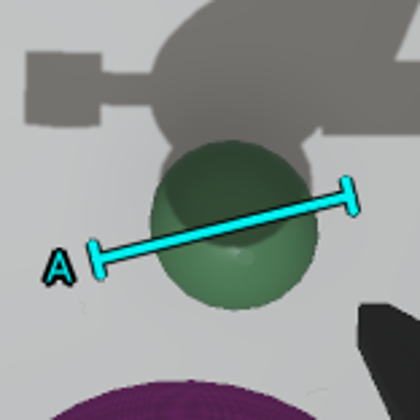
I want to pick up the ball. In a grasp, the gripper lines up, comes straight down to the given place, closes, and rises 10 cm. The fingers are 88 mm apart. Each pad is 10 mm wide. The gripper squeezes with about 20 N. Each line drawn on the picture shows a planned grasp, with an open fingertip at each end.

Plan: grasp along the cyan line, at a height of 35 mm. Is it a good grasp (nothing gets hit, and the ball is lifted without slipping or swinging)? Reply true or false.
true
